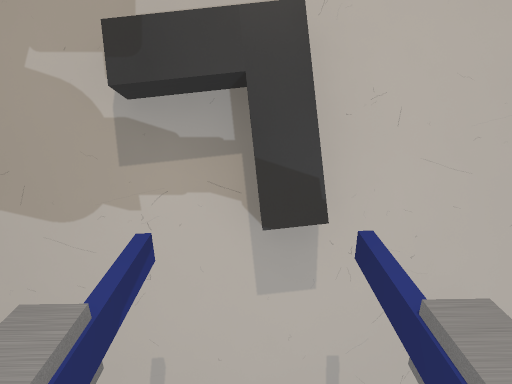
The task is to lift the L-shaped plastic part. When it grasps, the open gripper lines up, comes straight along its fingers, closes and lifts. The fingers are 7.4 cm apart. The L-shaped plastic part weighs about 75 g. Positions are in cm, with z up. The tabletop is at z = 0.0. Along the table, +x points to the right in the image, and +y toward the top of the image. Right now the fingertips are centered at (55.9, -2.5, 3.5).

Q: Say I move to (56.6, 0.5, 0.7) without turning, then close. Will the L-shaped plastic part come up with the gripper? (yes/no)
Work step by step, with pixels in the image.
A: Open fingertips: (190, 169) and (351, 167)
Their height above the table: 0.7 cm
Way in: clear.
The fingers overlap it by 1.6 cm from their tips.
Width at the pads: 2.7 cm
Once gripped, the pads press on it head-on.
Weight: about 75 g
Center of mass: (242, 95)
The pads can hold that.
Answer: yes

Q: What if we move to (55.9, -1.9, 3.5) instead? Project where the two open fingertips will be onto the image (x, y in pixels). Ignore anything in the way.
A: (153, 229) and (355, 226)

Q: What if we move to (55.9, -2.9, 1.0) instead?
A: (172, 244) and (337, 242)
